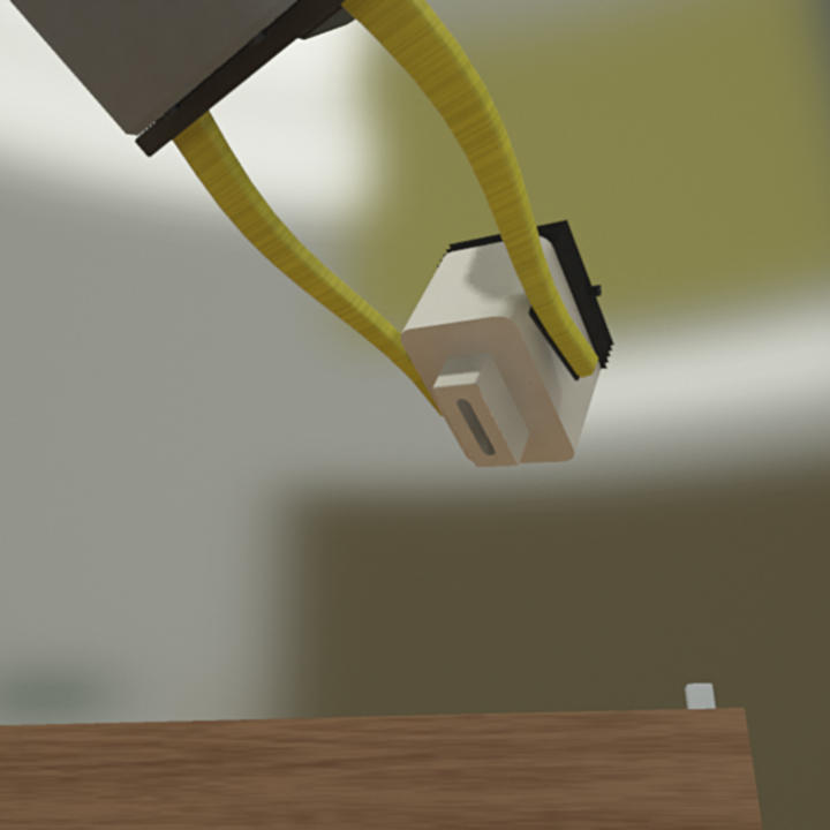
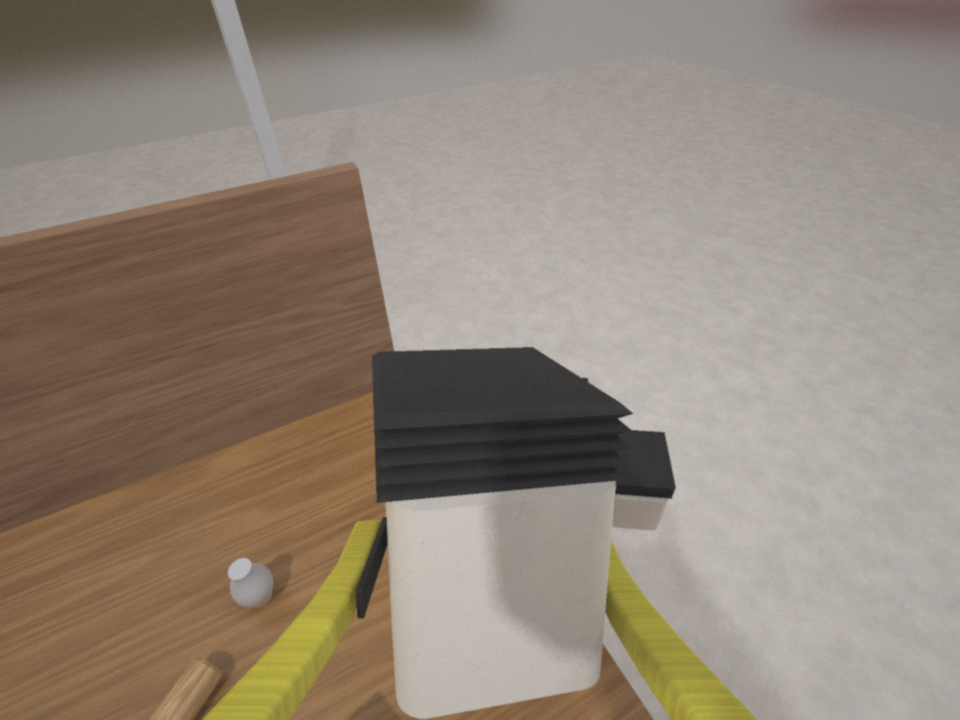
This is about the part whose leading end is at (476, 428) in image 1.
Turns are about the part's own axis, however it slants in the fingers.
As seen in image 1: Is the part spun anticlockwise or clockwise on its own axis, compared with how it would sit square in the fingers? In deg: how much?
Clockwise, 12.2 deg
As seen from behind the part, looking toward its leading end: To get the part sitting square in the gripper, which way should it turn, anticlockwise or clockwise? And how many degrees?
Clockwise, 12.2 deg
